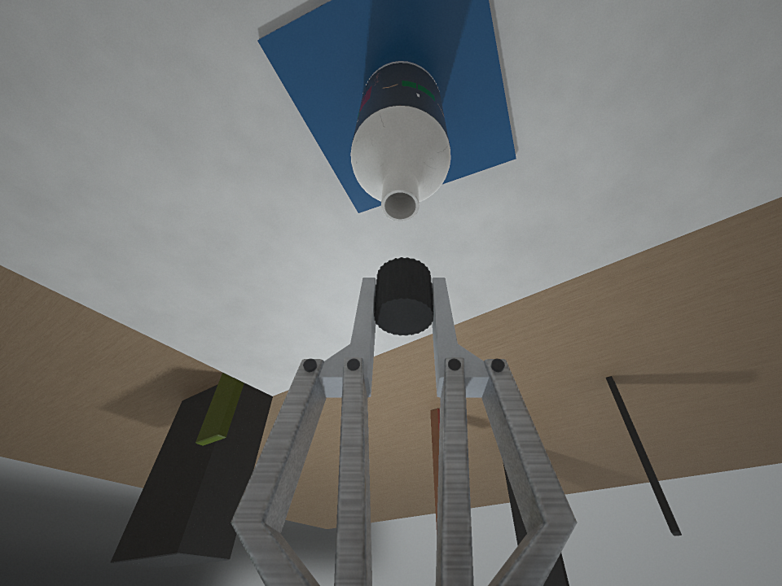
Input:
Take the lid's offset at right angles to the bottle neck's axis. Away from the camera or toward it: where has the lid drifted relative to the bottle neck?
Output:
Away from it
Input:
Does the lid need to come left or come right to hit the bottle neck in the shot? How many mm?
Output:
Left, 1.9 mm
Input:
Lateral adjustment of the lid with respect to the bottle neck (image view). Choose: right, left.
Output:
Left
